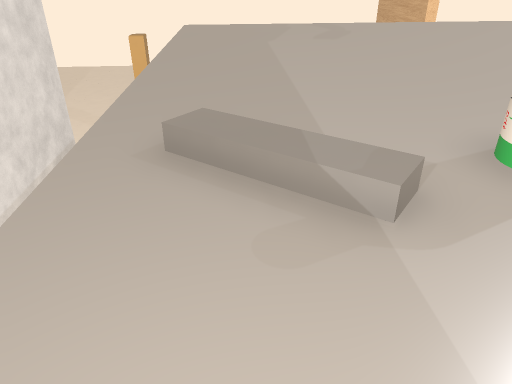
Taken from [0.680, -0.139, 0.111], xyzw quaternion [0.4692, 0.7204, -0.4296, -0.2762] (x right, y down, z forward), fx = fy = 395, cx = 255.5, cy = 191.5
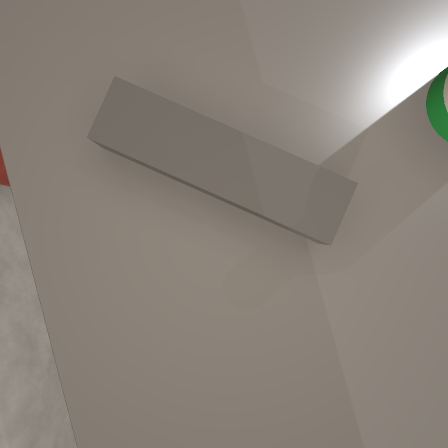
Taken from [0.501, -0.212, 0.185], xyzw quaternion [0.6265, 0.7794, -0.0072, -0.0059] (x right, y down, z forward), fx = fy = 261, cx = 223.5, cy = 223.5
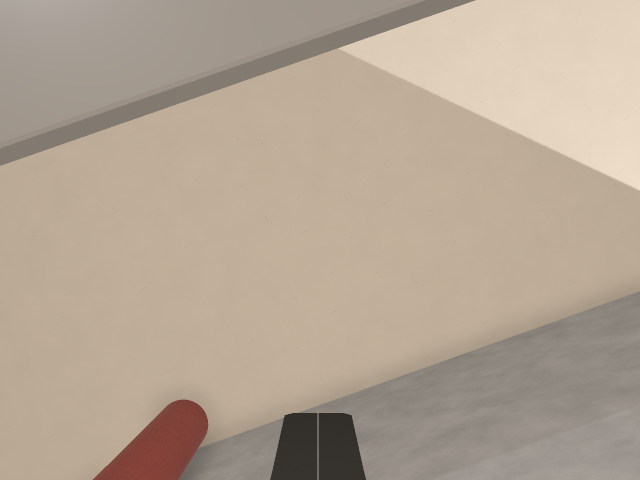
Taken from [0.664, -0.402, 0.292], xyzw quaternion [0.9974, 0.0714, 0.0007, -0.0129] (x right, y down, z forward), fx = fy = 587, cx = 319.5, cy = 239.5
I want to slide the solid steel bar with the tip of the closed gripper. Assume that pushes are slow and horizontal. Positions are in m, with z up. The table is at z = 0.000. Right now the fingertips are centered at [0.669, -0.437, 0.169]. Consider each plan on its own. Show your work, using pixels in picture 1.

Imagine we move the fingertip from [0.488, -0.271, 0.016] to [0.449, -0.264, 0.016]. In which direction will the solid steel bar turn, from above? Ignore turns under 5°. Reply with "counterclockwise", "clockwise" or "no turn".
Center of mass: [278, 153]
Path: [188, 150] to [228, 132]
Looking along the push, its line passes 0.043 m left of the center of mass.
Pushing on the left turns it clockwise.
Answer: clockwise

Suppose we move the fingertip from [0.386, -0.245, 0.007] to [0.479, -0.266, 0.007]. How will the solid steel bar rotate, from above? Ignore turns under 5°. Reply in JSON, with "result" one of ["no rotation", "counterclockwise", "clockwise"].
Center of mass: [278, 153]
Path: [284, 120] to [204, 159]
Looking along the push, its line passes 0.038 m right of the center of mass.
Pushing on the right turns it counterclockwise.
Answer: {"result": "counterclockwise"}

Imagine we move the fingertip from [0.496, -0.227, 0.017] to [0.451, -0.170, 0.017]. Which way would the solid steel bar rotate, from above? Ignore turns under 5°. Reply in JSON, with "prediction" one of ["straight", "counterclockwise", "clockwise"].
Center of mass: [278, 153]
Path: [246, 166] to [363, 152]
Looking along the push, its line passes 0.026 m right of the center of mass.
Pushing on the right turns it counterclockwise.
Answer: {"prediction": "counterclockwise"}

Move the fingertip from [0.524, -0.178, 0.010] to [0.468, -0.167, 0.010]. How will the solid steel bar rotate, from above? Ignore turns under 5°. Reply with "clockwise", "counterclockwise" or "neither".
Center of mass: [278, 153]
Path: [314, 219] to [361, 175]
Looking along the push, its line passes 0.056 m right of the center of mass.
Pushing on the right turns it counterclockwise.
Answer: counterclockwise

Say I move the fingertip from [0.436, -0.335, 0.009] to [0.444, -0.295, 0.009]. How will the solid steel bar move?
Center of mass: [278, 153]
Path: [157, 122] to [193, 132]
The line of the push goes through the center of mass.
That leaves almost no lever to turn it.
Answer: It slides along with almost no turn.
